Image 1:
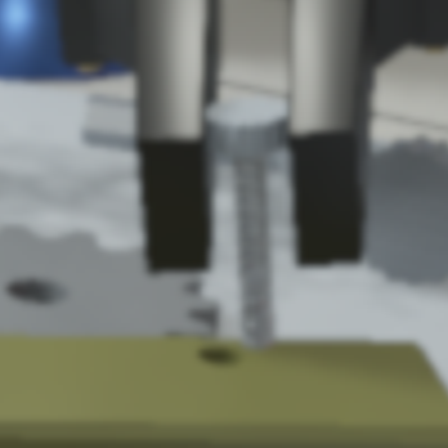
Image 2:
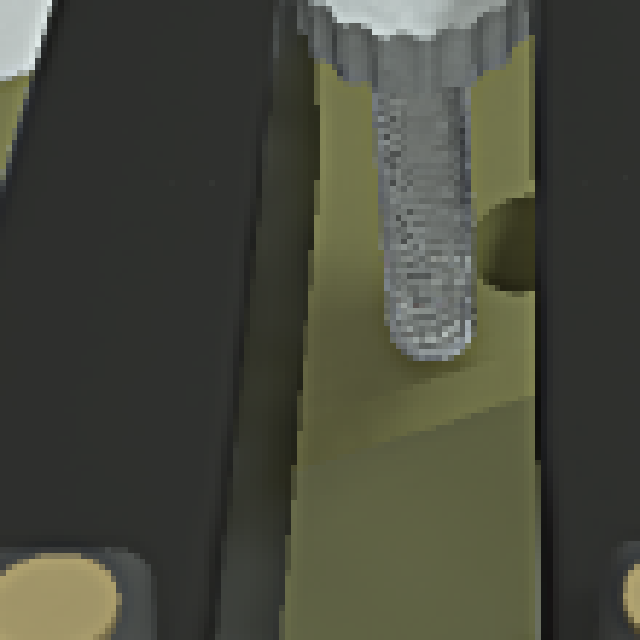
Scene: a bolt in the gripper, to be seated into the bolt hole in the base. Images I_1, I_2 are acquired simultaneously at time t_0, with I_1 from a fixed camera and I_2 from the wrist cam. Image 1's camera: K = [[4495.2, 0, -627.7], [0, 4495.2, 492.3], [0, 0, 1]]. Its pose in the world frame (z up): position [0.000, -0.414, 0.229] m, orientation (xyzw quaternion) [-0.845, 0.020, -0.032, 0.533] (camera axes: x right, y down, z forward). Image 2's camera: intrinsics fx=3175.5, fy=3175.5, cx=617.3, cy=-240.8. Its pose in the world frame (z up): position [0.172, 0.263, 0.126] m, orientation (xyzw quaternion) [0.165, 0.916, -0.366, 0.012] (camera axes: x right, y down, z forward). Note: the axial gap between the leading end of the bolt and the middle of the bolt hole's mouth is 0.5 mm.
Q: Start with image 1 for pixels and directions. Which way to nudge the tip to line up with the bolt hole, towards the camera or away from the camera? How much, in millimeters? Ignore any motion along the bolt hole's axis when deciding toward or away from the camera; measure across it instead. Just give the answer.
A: 5 mm towards
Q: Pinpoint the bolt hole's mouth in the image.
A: (220, 356)
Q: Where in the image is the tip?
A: (258, 343)
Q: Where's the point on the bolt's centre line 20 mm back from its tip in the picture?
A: (252, 210)
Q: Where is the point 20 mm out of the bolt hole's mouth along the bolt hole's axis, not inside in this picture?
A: (236, 225)
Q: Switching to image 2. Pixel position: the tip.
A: (432, 325)
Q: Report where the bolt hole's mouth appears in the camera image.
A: (524, 243)
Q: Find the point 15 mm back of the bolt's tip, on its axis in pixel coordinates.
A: (424, 172)
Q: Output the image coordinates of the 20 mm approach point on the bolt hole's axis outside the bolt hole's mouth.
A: (461, 29)
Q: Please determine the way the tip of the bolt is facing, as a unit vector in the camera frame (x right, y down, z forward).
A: [-0.02, 0.66, 0.75]
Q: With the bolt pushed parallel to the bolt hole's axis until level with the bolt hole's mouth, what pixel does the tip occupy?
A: (433, 330)
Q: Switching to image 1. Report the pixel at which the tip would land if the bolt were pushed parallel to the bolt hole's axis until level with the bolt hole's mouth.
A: (258, 346)
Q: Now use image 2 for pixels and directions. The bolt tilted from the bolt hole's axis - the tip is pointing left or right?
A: left
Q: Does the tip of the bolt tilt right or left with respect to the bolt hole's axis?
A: left
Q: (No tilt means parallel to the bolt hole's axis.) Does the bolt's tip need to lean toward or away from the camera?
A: It needs to lean toward the camera.
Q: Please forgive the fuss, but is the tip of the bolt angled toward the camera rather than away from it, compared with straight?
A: No
